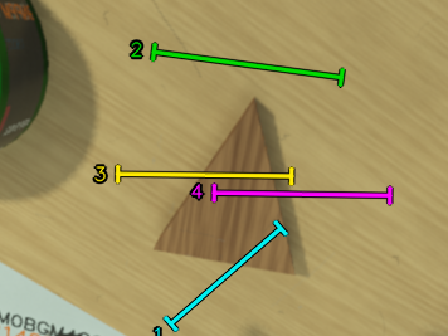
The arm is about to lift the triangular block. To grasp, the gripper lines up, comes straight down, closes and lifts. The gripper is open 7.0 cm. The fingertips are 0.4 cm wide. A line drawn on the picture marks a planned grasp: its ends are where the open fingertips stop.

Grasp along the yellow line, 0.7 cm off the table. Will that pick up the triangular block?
Yes.
